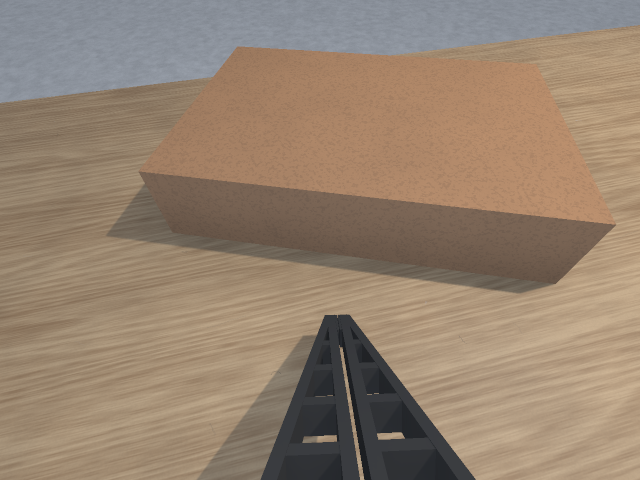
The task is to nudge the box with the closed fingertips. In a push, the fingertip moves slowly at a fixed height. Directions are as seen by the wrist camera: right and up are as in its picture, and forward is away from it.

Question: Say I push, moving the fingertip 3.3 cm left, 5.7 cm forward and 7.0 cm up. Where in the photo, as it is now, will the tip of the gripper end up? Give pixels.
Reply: (278, 186)

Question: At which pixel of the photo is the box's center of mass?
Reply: (366, 142)

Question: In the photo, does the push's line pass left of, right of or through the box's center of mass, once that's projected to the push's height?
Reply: Left of it

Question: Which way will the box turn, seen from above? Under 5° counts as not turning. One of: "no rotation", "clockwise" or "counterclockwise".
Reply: clockwise
